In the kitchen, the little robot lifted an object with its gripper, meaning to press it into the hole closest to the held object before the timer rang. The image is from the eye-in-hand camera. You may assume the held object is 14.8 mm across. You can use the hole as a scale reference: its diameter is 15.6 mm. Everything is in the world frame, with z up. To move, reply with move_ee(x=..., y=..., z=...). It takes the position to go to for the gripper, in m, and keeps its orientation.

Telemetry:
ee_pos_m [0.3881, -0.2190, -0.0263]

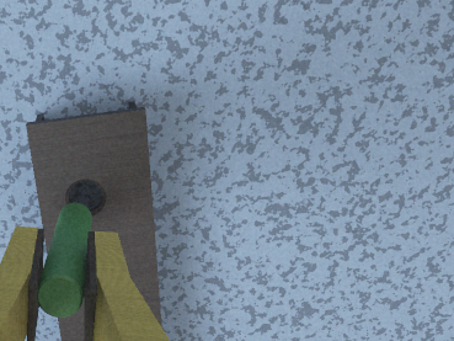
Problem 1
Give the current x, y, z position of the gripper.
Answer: [0.3881, -0.2190, -0.0263]
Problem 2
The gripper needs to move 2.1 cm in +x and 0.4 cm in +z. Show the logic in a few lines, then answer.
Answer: Now at [0.3881, -0.2190, -0.0263]
Move by [0.0210, 0.0000, 0.0040]
x: 0.3881 + 0.0210 = 0.4091
y: -0.2190 + 0.0000 = -0.2190
z: -0.0263 + 0.0040 = -0.0223
So: move_ee(x=0.4091, y=-0.2190, z=-0.0223)
